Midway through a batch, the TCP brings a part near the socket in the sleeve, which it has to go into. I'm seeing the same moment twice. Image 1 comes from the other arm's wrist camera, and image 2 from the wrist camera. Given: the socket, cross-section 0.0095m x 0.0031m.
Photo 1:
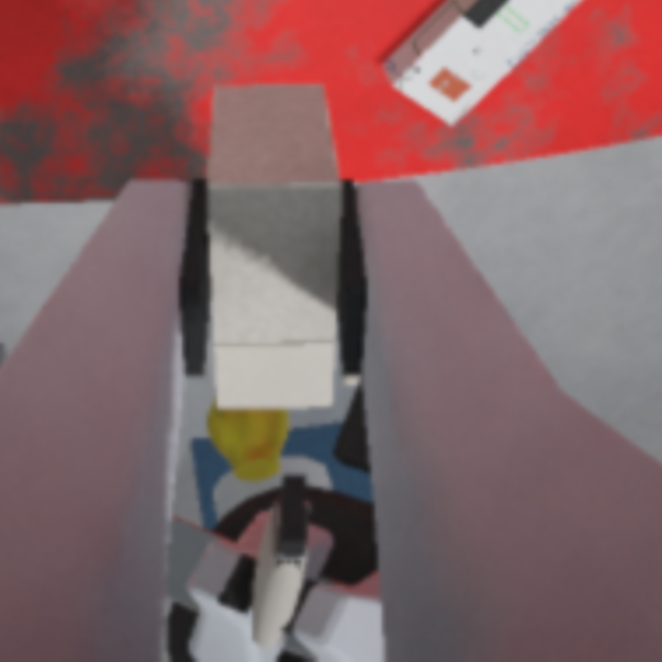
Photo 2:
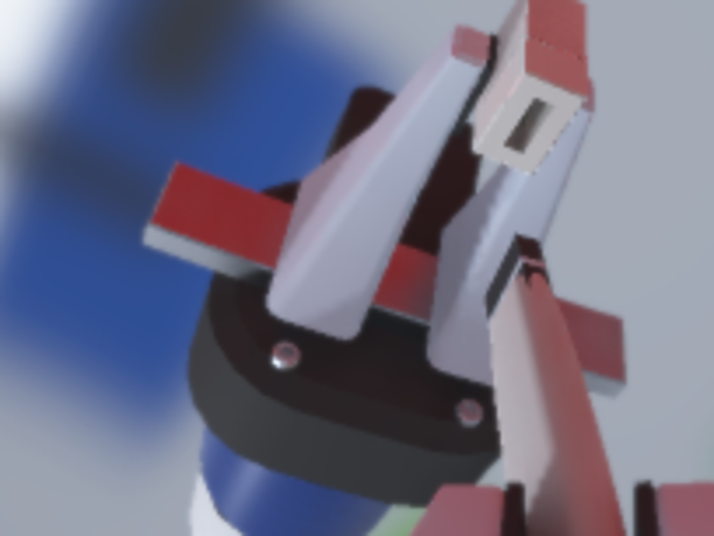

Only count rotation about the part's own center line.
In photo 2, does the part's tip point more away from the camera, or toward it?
away
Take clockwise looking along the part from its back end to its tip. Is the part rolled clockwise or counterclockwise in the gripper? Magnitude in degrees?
clockwise, 25.6°
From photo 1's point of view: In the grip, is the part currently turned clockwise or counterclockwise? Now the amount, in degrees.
counterclockwise, 25.6°
